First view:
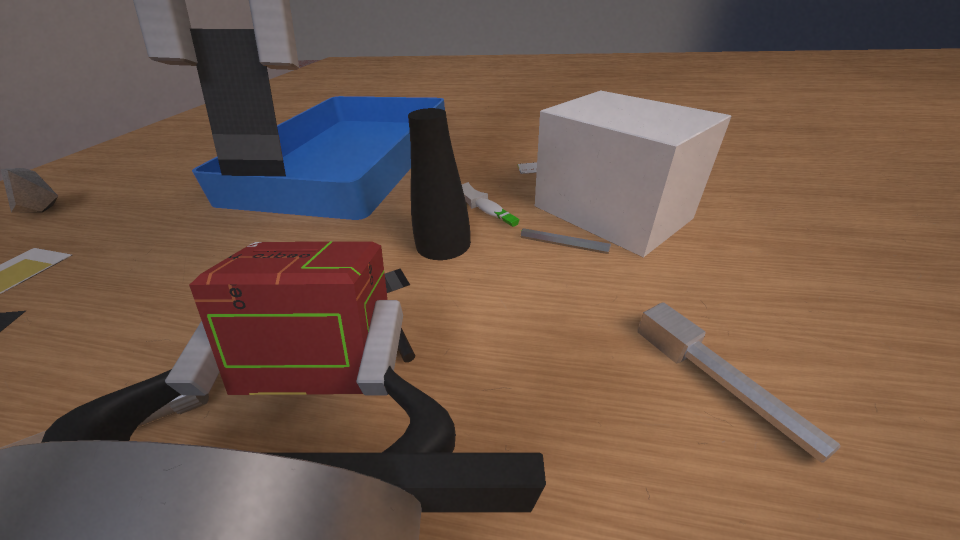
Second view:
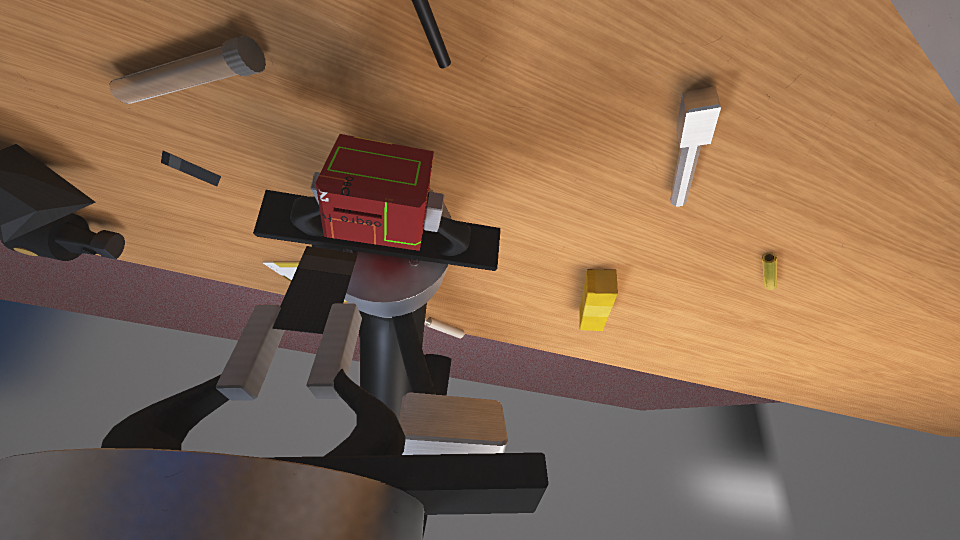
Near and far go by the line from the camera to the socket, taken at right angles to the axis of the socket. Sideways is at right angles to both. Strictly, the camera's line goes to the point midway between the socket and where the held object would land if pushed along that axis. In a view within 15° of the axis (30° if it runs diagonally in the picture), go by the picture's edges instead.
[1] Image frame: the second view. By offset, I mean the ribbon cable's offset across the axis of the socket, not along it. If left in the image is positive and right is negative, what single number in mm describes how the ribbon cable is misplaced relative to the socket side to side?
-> +3.7 mm
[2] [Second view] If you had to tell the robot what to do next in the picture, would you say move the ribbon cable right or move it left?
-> I'd say move it right.
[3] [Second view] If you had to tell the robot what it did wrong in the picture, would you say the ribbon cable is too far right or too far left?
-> I'd say it's too far left.
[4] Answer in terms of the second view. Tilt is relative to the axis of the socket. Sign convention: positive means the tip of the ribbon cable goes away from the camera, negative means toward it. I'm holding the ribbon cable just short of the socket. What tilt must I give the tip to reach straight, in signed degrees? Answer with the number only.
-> -2
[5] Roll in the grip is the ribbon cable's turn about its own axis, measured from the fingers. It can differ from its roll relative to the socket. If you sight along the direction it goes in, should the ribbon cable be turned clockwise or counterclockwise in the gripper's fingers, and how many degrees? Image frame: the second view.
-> Counterclockwise, 14 degrees
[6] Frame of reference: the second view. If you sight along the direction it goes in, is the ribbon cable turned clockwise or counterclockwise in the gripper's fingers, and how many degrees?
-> Clockwise, 14 degrees
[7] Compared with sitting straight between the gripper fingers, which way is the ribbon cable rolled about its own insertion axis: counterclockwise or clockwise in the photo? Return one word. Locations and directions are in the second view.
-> clockwise
